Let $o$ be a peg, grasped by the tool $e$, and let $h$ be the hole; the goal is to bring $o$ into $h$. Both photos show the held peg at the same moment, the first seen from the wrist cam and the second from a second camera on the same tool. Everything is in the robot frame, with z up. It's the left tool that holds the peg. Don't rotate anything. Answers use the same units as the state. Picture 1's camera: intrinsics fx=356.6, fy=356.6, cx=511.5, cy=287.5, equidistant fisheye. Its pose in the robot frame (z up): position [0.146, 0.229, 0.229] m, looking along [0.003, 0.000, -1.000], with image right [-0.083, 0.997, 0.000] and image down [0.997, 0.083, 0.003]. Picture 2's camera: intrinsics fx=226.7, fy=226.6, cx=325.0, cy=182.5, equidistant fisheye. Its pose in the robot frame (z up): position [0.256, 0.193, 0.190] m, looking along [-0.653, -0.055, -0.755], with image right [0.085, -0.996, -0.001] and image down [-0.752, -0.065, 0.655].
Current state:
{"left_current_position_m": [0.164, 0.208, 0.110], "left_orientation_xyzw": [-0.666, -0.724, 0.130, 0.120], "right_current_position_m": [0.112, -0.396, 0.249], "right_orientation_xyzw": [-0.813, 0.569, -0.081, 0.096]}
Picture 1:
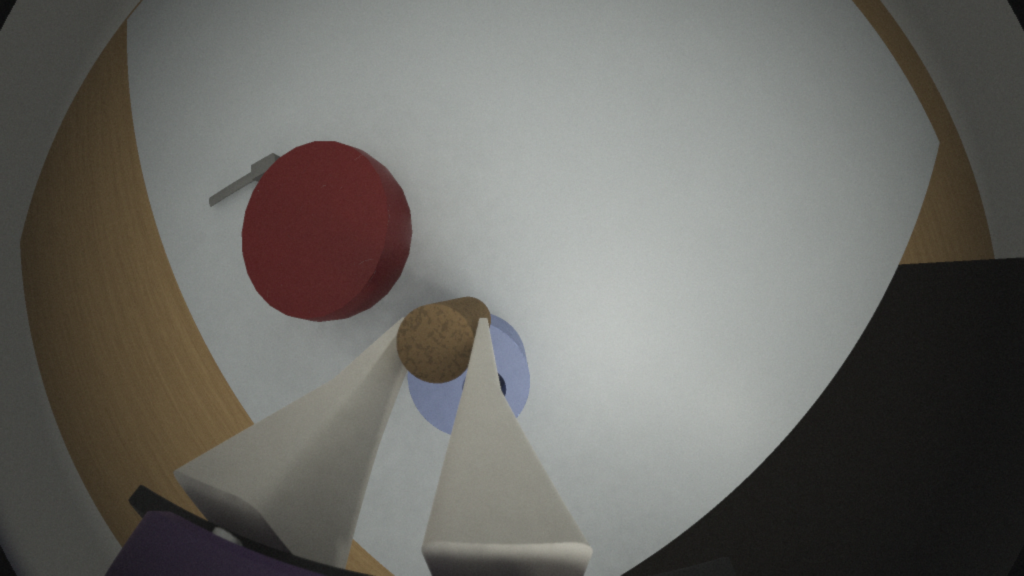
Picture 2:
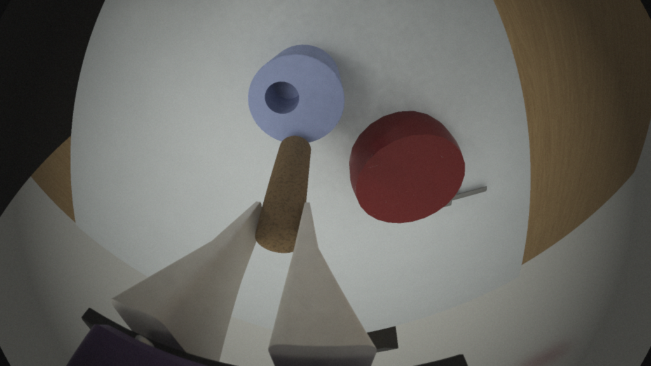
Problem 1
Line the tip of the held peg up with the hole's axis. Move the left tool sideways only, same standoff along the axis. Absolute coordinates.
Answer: [0.202, 0.219, 0.110]
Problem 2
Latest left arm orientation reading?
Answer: [-0.666, -0.724, 0.130, 0.120]
